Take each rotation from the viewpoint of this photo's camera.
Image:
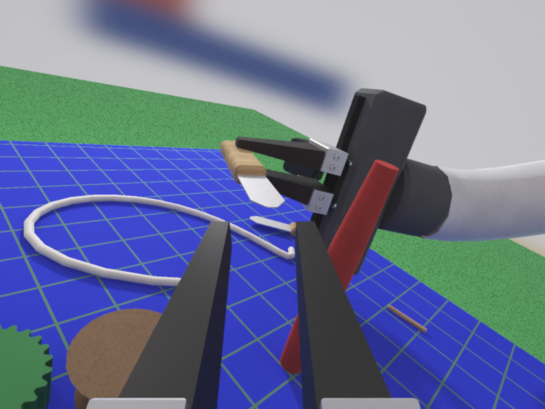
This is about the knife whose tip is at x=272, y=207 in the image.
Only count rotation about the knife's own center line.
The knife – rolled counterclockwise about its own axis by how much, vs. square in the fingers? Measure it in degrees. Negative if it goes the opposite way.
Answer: 10
